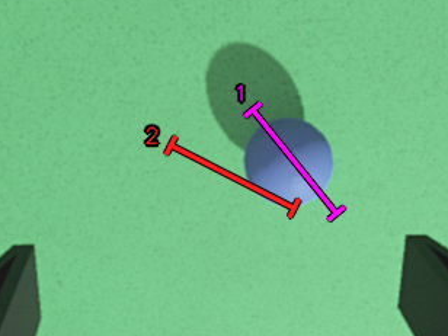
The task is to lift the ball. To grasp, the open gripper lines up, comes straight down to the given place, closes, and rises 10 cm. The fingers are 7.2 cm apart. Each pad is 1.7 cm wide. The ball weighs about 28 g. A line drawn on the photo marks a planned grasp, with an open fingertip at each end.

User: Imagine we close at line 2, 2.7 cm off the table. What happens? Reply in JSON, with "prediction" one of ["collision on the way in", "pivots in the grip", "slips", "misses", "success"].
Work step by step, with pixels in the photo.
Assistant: Open fingertips: [170, 145] and [294, 208]
Way in: a finger hits the ball at [306, 202].
Answer: {"prediction": "collision on the way in"}
